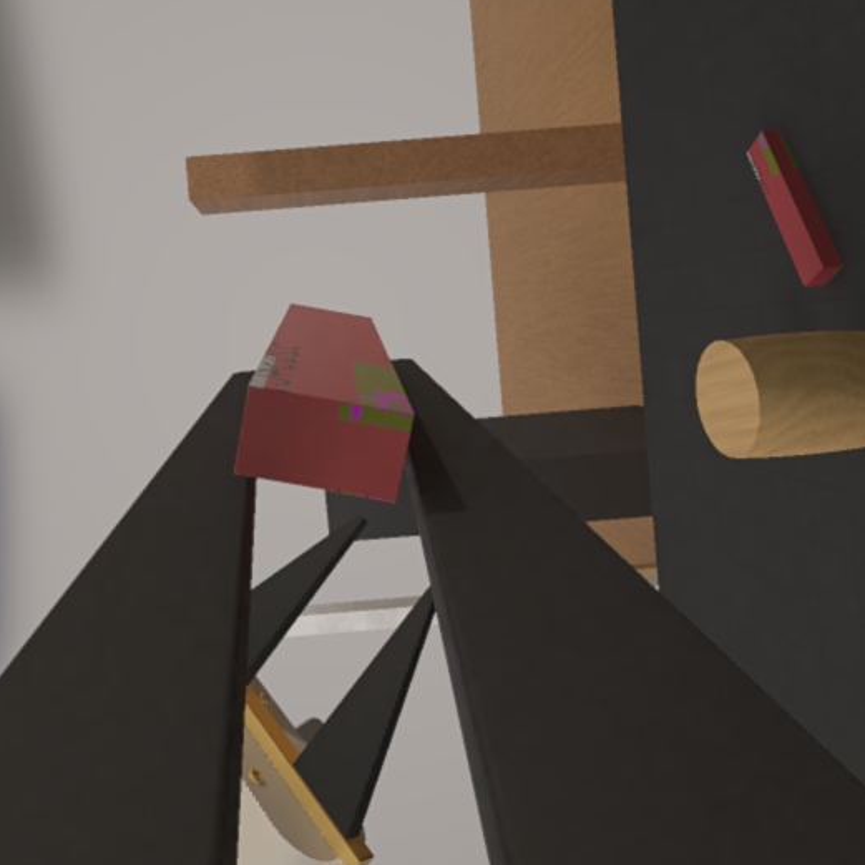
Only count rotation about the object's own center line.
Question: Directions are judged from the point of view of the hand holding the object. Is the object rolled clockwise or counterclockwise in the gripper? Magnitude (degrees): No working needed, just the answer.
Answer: 14.5° clockwise
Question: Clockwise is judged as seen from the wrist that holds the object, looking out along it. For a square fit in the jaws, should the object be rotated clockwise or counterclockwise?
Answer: counterclockwise
